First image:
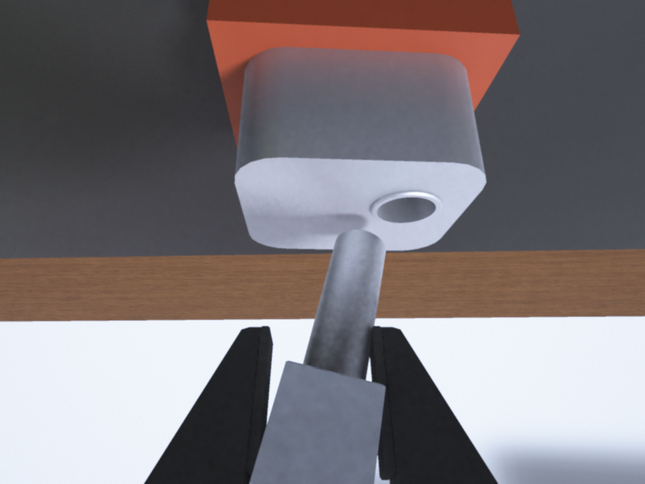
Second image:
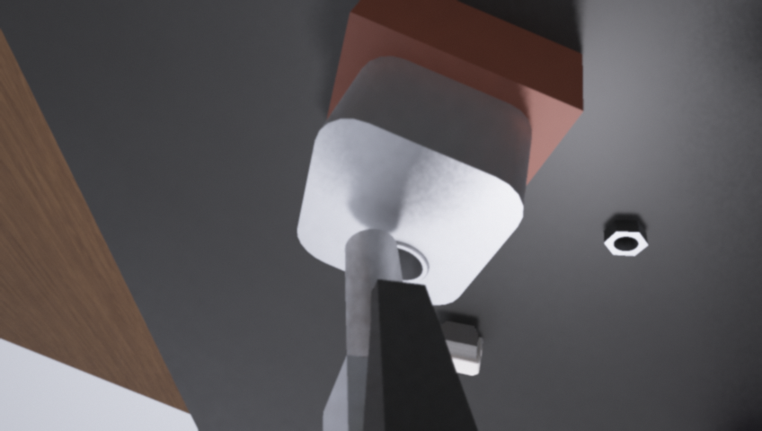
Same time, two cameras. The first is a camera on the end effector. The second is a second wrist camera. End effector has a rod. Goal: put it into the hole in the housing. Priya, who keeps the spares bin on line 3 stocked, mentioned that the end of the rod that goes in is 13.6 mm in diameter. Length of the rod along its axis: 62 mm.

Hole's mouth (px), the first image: (406, 210)
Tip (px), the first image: (361, 242)
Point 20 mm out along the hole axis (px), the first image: (412, 287)
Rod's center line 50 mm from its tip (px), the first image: (320, 437)
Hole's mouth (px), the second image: (398, 264)
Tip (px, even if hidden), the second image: (370, 244)
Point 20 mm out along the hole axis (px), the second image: (377, 323)
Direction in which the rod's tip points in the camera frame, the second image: [-0.08, -0.61, 0.78]
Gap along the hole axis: 5 mm
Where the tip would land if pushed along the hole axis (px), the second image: (376, 230)
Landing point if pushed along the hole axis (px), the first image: (360, 225)
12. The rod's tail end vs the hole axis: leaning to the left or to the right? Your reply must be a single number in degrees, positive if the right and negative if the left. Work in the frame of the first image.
-9.4
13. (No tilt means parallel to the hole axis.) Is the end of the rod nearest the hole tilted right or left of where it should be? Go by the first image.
right
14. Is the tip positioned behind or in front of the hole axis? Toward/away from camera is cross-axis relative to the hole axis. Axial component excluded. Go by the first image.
Behind
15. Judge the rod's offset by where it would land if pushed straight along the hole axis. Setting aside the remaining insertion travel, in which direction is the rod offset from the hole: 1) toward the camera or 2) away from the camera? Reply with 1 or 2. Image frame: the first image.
2
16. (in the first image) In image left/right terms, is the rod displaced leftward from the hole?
Yes
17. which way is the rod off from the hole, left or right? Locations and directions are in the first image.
left
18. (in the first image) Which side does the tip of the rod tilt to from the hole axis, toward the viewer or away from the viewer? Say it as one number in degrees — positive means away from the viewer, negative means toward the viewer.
21.1
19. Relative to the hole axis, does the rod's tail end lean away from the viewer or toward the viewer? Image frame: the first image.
Toward
